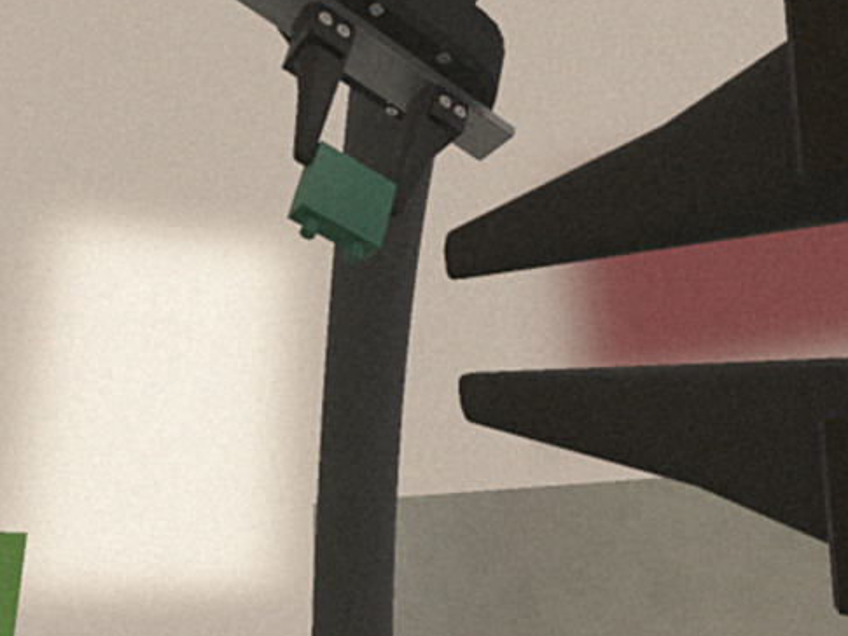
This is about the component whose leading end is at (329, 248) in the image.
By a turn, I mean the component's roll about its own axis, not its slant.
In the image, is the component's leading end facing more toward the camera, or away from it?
toward
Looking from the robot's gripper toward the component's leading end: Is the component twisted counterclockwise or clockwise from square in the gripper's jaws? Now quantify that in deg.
0°
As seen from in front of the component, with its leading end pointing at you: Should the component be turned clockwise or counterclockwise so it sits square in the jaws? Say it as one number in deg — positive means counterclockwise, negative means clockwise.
0
